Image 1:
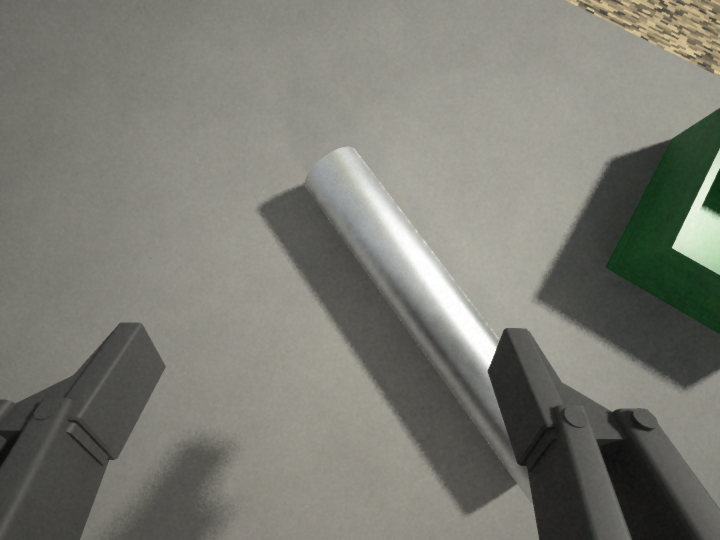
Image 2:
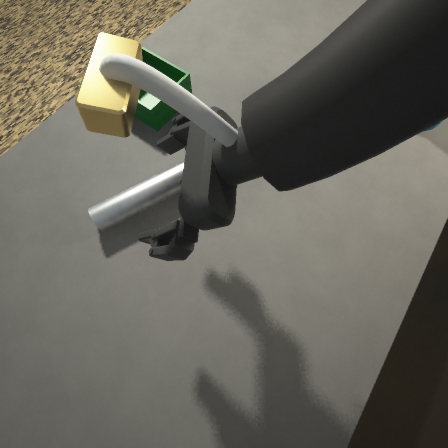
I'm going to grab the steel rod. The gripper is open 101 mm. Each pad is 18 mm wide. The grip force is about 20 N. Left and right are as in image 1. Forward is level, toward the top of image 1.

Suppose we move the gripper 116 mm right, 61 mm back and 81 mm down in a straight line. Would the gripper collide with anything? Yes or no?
No
